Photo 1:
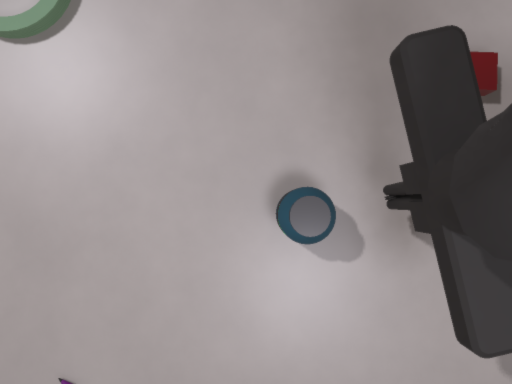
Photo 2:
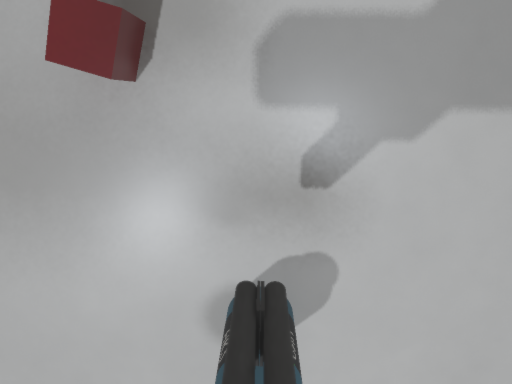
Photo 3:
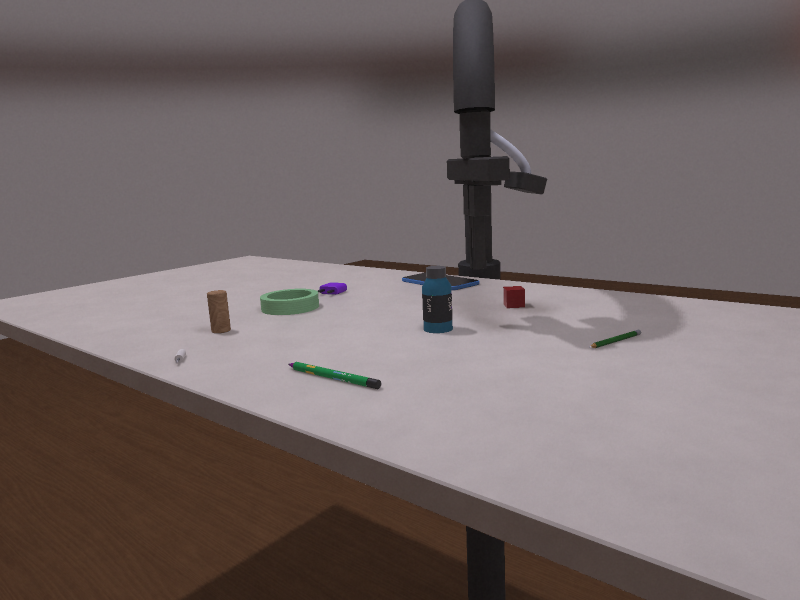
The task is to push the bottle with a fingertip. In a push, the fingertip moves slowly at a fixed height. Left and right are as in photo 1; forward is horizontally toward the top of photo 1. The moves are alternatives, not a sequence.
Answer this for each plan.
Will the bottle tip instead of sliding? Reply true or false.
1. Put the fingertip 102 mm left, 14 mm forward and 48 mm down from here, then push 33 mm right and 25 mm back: false
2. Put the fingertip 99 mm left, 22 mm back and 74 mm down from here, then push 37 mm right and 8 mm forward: false
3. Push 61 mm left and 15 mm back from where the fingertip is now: true
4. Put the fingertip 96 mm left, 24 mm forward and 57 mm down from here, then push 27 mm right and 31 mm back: false
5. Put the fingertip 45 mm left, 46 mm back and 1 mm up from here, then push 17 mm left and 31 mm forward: true
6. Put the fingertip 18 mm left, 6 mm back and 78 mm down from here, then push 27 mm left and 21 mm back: false
